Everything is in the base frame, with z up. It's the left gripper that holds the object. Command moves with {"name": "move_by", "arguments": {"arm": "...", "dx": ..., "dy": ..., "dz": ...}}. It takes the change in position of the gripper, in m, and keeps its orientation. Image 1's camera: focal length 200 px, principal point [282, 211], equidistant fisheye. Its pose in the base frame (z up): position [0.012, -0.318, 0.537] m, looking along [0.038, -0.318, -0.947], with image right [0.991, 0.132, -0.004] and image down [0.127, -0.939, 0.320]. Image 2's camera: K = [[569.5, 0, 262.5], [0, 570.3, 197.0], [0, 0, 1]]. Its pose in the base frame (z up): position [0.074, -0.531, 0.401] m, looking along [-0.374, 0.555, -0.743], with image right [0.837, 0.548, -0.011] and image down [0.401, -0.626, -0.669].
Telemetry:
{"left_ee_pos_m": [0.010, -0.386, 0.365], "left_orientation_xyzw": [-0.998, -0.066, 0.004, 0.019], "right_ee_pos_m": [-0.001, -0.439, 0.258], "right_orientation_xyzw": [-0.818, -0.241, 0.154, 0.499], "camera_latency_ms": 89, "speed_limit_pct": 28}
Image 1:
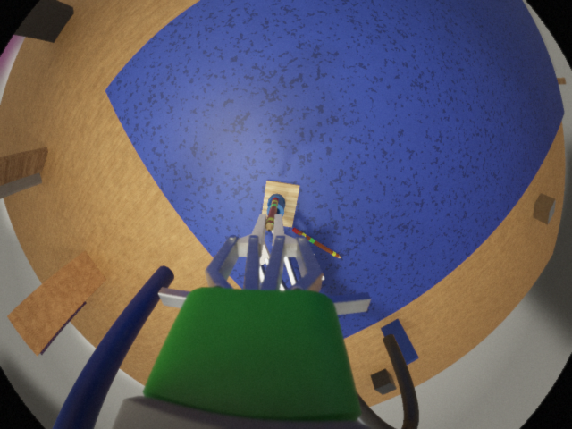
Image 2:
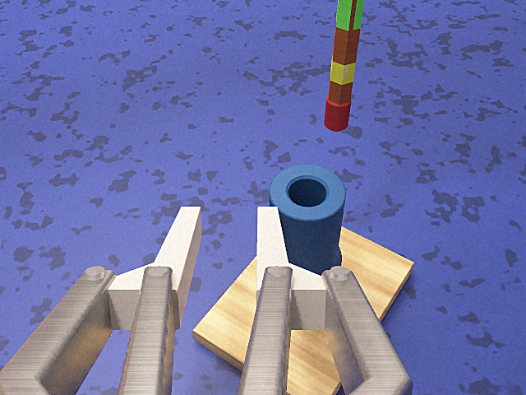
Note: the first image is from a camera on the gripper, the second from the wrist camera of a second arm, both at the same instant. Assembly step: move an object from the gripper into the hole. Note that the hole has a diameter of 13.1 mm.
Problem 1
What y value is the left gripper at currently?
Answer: -0.386

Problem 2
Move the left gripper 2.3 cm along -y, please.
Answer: {"name": "move_by", "arguments": {"arm": "left", "dx": 0.000, "dy": -0.023, "dz": 0.000}}
